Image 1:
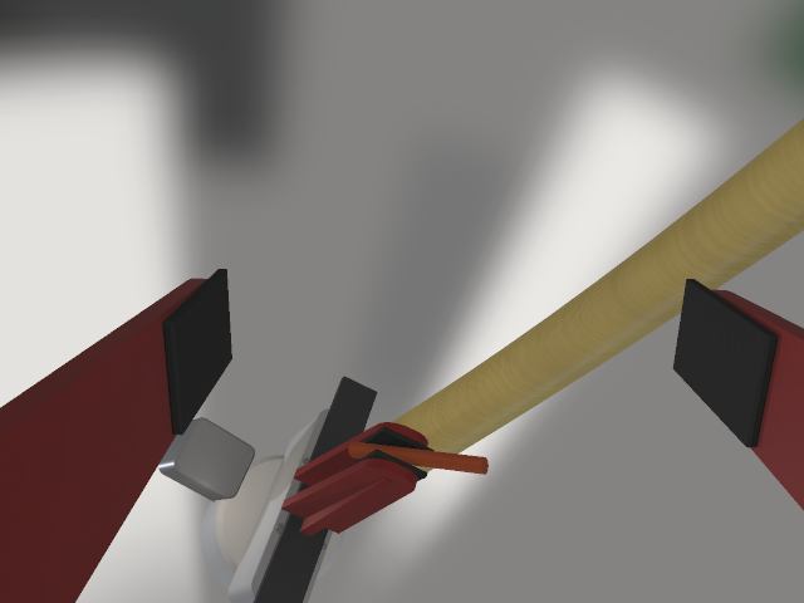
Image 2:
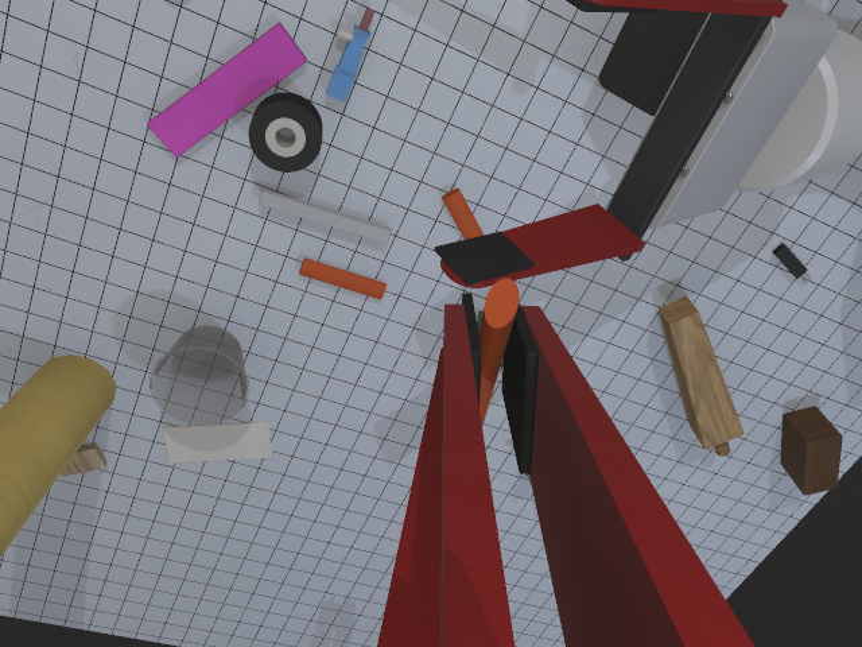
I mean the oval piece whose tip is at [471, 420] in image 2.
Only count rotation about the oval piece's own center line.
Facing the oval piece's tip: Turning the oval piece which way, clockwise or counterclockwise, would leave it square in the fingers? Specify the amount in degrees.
16° clockwise

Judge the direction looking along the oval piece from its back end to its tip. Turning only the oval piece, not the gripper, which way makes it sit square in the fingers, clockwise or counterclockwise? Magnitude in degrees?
16° counterclockwise
